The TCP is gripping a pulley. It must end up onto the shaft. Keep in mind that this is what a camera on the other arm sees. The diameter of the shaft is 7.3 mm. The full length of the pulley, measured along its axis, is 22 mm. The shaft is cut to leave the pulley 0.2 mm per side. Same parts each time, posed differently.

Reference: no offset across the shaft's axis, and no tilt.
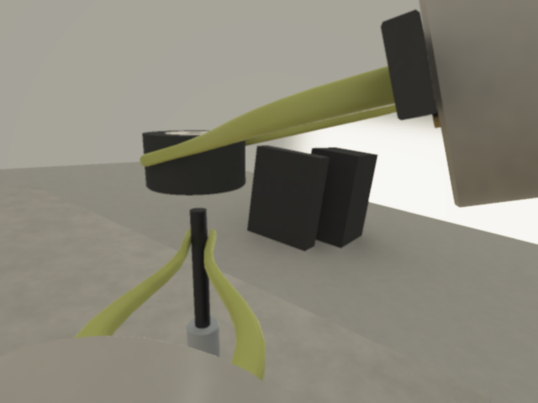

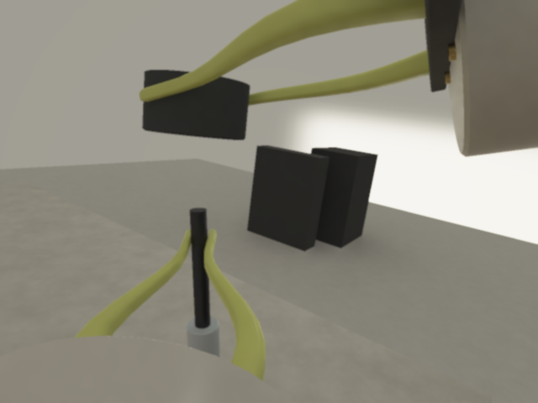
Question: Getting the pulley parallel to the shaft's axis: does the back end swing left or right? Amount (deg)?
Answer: 6° left
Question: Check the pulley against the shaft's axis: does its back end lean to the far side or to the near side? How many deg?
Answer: 2° to the far side
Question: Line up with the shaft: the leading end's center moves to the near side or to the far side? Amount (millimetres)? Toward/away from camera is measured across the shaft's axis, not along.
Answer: 0 mm
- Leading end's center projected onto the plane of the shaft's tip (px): (198, 209)
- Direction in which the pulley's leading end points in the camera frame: [-0.10, 0.98, 0.19]

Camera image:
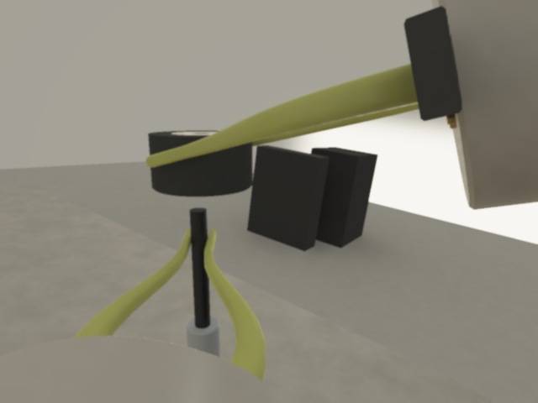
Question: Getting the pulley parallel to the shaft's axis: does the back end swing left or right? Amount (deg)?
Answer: 0°
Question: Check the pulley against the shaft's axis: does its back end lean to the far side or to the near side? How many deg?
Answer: 0°
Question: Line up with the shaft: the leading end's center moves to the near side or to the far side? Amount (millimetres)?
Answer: 3 mm to the far side
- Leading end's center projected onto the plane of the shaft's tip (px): (204, 211)
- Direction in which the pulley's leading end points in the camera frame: [-0.01, 0.97, 0.25]

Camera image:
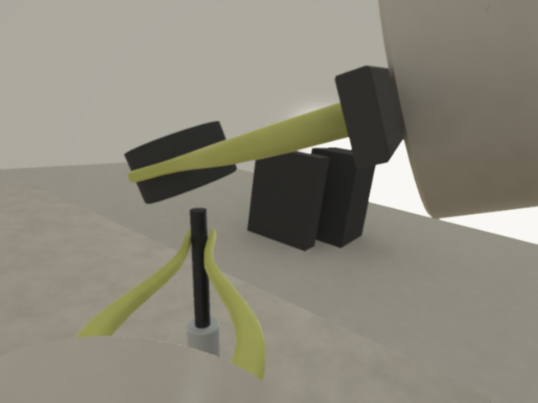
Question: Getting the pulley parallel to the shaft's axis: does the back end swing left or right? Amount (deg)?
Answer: 19° right
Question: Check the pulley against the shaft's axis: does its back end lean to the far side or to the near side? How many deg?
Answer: 8° to the far side
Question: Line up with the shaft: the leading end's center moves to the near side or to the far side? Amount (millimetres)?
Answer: 1 mm to the near side
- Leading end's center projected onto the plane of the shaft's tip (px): (193, 209)
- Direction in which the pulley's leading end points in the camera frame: [0.34, 0.92, 0.17]

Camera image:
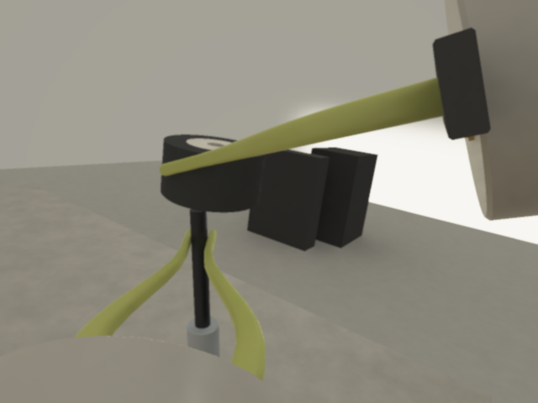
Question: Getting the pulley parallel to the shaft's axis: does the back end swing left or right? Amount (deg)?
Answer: 7° left
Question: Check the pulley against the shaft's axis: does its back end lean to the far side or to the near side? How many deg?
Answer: 5° to the near side
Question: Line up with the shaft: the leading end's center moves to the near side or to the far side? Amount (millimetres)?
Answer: 3 mm to the far side
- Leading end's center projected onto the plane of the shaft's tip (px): (211, 211)
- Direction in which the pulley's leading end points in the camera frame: [-0.15, 0.94, 0.31]

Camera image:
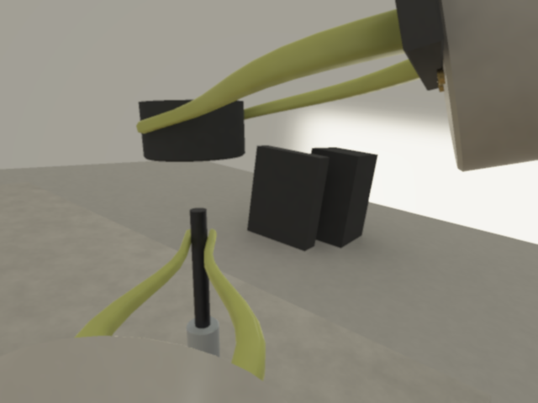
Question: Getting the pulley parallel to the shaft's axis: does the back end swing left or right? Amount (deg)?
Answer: 1° right
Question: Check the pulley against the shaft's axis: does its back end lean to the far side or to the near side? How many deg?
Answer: 1° to the far side
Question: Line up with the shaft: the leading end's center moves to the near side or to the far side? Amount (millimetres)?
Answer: 0 mm
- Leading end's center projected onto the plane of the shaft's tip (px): (198, 209)
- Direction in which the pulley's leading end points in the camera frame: [0.01, 0.97, 0.24]

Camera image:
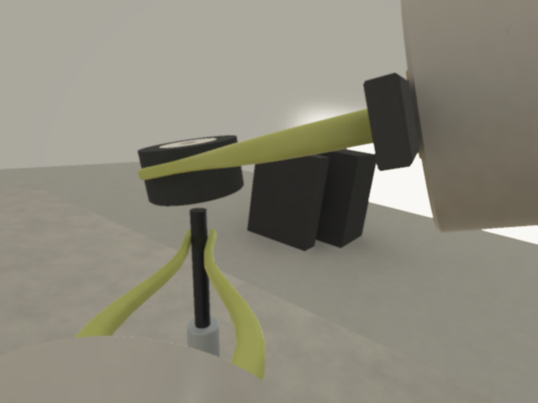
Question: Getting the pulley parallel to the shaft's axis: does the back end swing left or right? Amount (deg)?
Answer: 8° right
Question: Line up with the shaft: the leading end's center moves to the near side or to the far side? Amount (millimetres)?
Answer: 3 mm to the near side
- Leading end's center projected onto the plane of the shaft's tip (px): (198, 207)
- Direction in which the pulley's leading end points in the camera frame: [0.13, 0.96, 0.27]

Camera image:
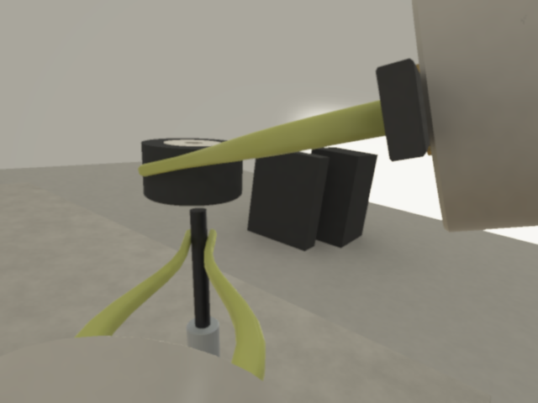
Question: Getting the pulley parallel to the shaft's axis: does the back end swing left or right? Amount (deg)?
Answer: 2° left
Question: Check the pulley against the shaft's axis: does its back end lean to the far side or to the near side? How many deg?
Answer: 1° to the near side
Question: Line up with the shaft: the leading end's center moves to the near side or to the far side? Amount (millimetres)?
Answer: 1 mm to the near side
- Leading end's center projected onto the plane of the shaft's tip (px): (194, 209)
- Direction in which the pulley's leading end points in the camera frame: [-0.04, 0.96, 0.26]
